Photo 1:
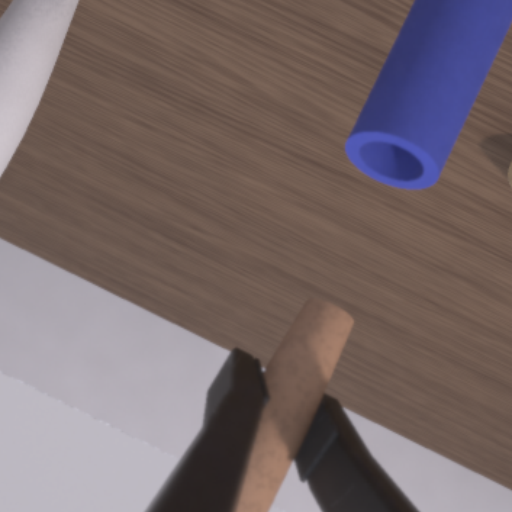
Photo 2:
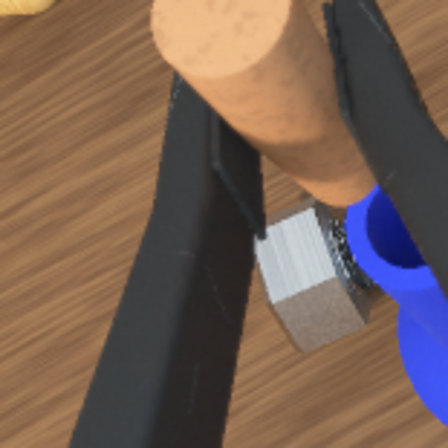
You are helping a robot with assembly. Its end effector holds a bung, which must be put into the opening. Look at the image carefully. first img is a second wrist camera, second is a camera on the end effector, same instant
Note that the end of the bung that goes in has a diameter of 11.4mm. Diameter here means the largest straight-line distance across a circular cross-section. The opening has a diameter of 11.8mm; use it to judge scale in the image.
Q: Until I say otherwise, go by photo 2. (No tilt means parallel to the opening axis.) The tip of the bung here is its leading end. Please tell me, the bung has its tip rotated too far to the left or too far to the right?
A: Too far to the left.
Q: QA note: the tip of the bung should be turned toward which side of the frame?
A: Right
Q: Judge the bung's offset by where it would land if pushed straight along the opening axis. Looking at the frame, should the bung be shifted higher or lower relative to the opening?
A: Higher
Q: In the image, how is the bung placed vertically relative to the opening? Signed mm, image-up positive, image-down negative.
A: -2.6 mm
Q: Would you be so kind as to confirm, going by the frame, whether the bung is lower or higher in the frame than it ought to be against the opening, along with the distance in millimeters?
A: Lower, 2.6 mm
